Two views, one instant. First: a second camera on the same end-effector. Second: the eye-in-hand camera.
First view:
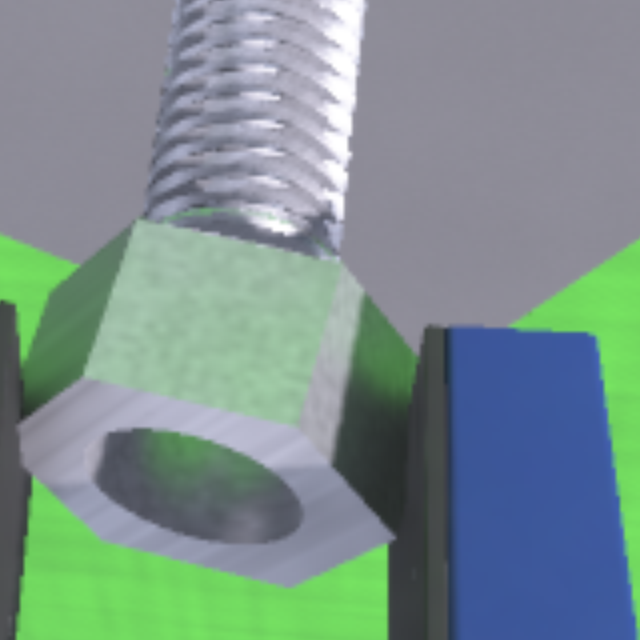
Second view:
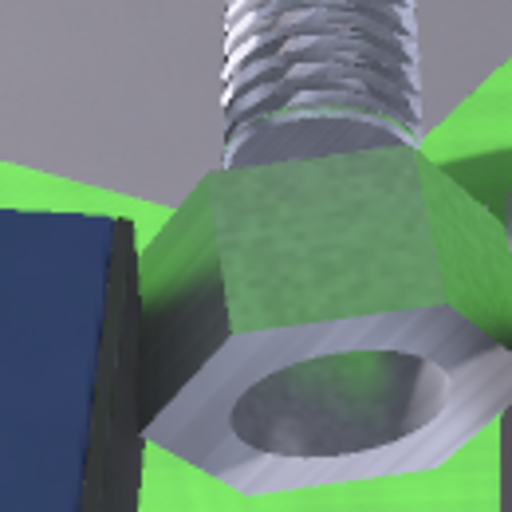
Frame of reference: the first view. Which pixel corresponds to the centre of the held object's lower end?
x=240, y=330
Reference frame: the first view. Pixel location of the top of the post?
x=235, y=273
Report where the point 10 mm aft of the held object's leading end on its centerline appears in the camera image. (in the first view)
x=193, y=485
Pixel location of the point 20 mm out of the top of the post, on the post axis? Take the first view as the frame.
x=194, y=592
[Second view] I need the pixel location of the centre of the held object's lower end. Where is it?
x=311, y=247
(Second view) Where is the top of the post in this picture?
x=322, y=170
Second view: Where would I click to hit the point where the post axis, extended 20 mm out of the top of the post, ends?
x=329, y=488
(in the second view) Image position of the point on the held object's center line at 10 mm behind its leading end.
x=340, y=402
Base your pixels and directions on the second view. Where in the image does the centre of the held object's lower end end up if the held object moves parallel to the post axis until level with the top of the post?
x=310, y=181
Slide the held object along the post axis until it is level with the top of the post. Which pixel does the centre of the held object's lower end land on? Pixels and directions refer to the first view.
x=248, y=263
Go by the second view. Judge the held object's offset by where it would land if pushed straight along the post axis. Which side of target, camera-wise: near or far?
Far.
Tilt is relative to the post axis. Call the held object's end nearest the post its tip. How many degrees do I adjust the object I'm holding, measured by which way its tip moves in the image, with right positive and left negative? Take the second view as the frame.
8.5°
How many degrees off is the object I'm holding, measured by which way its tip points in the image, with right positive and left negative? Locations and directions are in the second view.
-8.5°
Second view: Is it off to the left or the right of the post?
left
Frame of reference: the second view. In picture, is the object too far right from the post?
No
